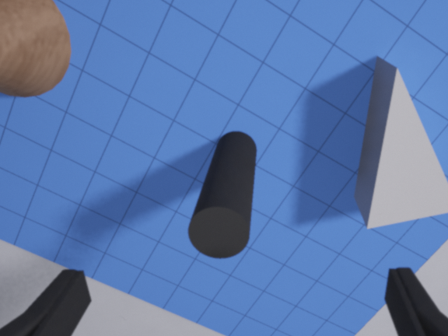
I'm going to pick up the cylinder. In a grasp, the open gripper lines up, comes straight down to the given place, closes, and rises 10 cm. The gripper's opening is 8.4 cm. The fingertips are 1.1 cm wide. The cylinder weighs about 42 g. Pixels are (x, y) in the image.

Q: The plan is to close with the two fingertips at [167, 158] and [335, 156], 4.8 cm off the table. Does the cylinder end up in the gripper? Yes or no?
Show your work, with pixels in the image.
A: Way in: clear.
The fingers overlap it by 4.4 cm from their tips.
They only catch its edge, so the first finger pushes it aside.
Answer: No
